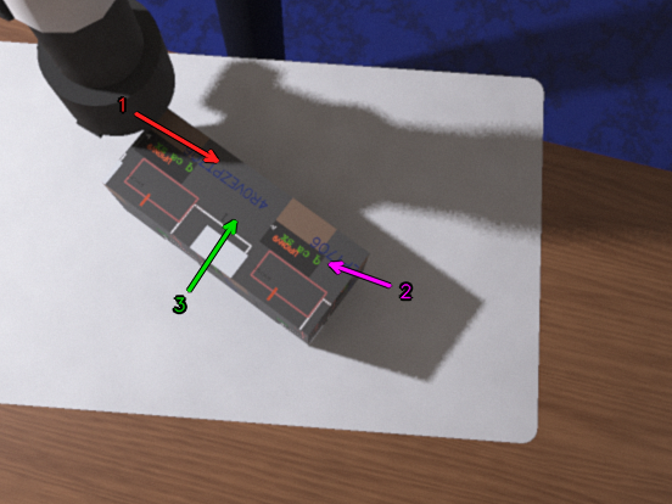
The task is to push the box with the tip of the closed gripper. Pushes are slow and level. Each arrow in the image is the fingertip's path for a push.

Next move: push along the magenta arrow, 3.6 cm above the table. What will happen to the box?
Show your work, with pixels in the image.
The push goes from (389, 285) to (330, 264).
In the image, it goes mostly left.
The center of mass is at (238, 230).
The push's line passes through the center of mass.
Pushing left, through the center of mass, slides it with almost no turn.
Answer: It slides along with almost no turn.
